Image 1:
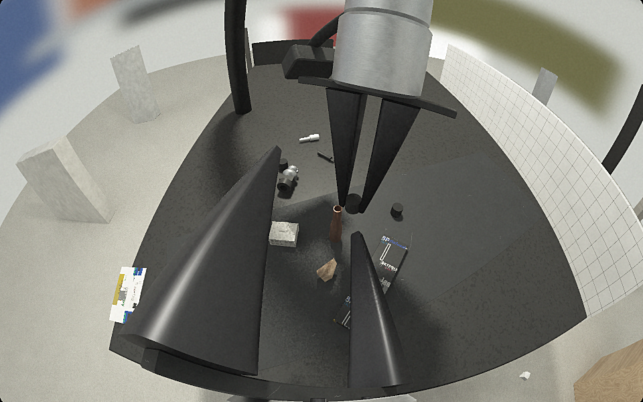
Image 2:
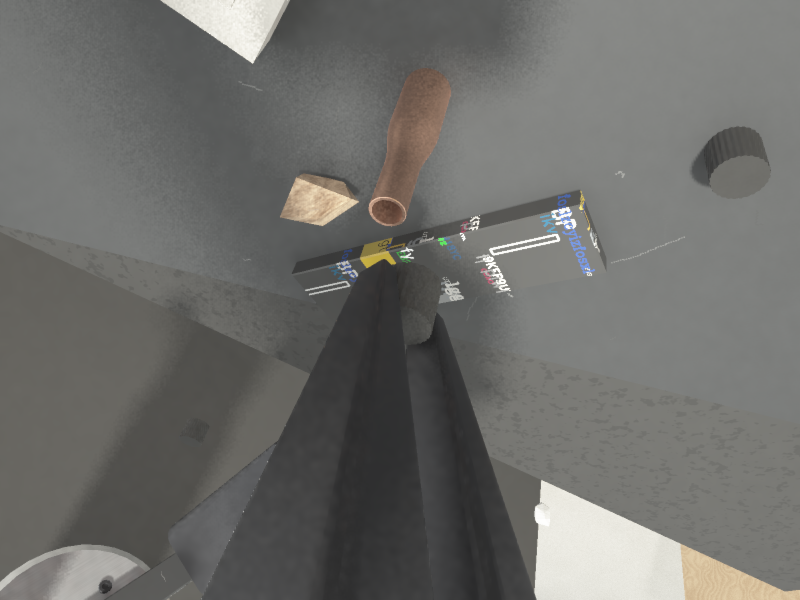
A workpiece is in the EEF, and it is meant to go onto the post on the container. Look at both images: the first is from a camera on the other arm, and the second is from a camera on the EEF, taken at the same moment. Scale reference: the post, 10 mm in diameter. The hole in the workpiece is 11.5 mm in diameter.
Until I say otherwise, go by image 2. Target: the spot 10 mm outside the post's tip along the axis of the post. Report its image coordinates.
(378, 239)
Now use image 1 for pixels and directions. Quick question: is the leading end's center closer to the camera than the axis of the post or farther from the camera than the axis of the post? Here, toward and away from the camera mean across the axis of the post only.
Closer
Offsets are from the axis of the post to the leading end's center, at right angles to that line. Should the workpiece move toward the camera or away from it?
away
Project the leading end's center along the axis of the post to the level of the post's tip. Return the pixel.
(351, 214)
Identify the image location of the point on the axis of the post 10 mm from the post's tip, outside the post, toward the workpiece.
(338, 202)
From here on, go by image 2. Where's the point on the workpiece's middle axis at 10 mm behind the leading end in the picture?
(404, 311)
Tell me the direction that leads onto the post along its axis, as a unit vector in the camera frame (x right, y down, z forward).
[0.20, -0.75, 0.62]
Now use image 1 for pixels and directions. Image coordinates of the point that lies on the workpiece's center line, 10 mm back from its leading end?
(353, 202)
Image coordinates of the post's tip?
(337, 208)
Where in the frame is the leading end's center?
(352, 208)
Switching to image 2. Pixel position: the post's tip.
(387, 212)
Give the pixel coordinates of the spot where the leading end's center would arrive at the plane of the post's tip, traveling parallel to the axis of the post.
(419, 255)
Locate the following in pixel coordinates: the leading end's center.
(412, 282)
